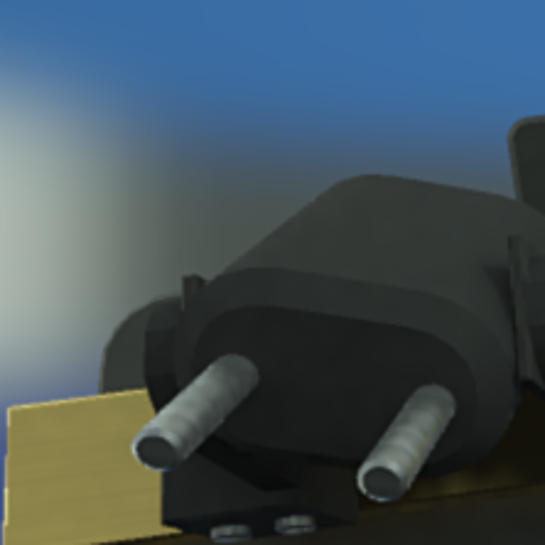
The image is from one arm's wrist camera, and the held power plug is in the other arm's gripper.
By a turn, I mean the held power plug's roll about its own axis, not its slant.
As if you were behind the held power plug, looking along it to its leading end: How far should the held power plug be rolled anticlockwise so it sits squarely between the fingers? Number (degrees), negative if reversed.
-19
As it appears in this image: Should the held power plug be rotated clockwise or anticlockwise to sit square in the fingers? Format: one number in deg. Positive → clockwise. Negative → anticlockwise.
-19
